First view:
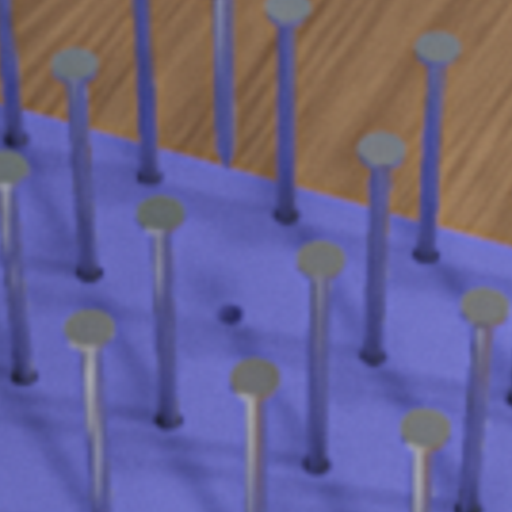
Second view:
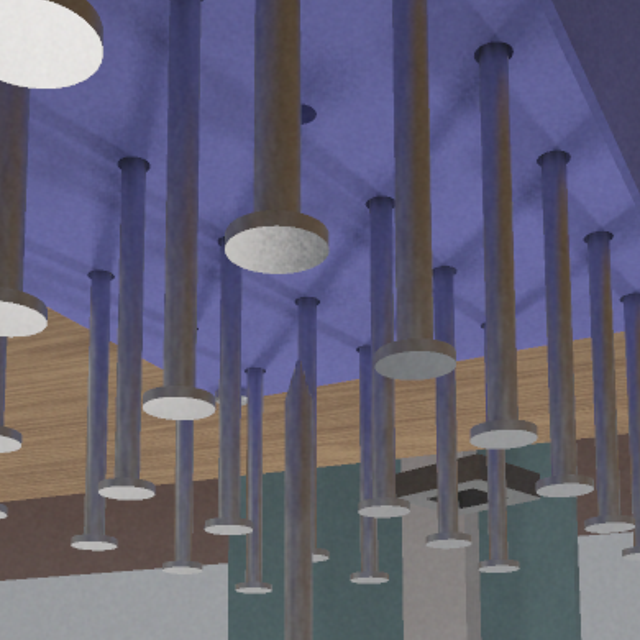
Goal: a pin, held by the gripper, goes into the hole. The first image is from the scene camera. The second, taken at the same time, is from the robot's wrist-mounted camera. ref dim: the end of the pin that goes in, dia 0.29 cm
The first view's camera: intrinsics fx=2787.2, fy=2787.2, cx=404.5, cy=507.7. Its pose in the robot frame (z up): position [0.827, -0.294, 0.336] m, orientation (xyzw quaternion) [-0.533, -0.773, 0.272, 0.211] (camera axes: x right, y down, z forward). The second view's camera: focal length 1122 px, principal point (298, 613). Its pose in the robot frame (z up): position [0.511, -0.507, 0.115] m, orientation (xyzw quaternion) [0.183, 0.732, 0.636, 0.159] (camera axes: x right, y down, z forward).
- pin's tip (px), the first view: (226, 169)
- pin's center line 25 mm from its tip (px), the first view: (223, 28)
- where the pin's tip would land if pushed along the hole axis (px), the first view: (228, 313)
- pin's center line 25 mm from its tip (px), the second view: (298, 592)
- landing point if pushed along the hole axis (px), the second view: (298, 113)
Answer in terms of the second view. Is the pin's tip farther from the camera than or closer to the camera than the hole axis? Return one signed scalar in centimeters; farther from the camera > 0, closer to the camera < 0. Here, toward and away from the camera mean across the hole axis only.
0.0
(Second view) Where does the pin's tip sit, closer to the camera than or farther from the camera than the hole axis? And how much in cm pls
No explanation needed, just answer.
0.0 cm
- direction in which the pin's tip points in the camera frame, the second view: [0.00, -0.99, 0.14]
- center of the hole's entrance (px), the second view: (298, 114)
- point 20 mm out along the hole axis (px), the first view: (228, 214)
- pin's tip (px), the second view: (298, 360)
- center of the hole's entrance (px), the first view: (229, 314)
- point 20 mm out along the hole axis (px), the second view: (298, 286)
